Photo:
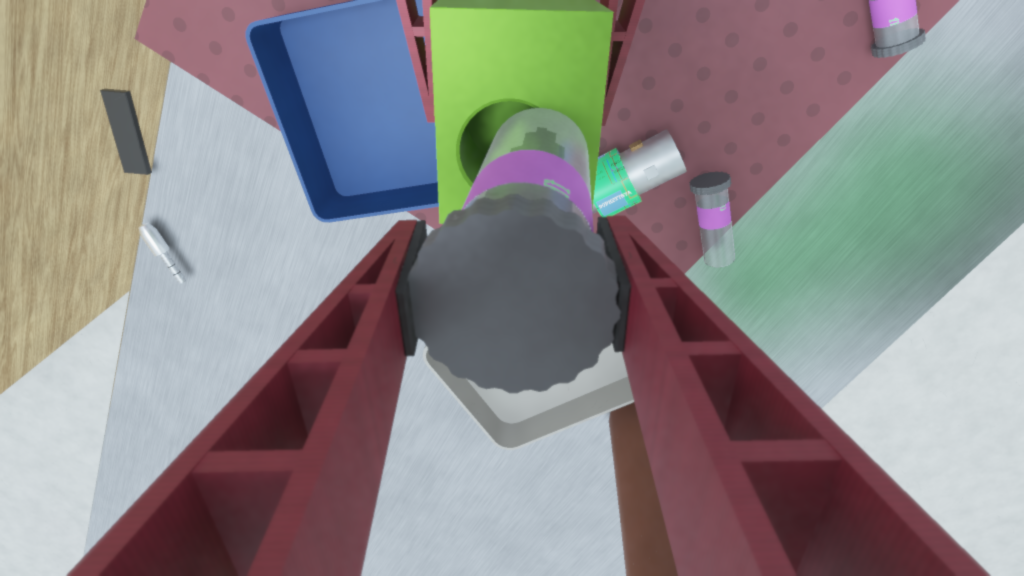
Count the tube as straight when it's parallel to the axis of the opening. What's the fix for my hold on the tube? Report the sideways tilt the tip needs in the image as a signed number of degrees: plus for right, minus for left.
-6°

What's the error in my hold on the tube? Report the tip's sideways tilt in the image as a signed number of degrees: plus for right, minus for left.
6°

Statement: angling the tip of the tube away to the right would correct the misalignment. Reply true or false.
false

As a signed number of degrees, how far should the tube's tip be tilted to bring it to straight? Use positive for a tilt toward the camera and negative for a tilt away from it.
+2°

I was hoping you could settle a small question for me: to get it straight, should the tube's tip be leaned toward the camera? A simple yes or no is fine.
Yes

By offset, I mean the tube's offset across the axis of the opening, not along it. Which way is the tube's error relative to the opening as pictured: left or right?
Right

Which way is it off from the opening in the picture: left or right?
Right

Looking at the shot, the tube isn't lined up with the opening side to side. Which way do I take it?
Left
